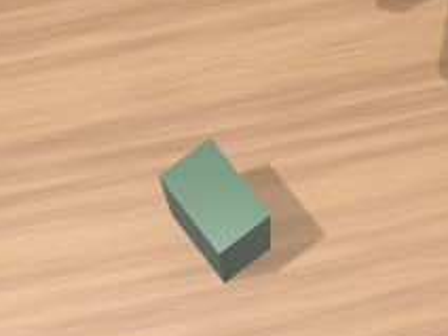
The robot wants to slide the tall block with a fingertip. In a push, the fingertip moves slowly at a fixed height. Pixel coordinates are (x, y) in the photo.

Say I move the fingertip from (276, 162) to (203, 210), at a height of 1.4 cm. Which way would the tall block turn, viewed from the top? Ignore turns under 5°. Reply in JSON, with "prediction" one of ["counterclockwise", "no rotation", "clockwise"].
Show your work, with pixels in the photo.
In the photo, it goes mostly left.
The center of mass is at (217, 214). Projected to the push's height, it's at (219, 224).
The push's line passes above the center of mass.
Pushing left, above the center of mass, turns it counterclockwise.
Answer: {"prediction": "counterclockwise"}
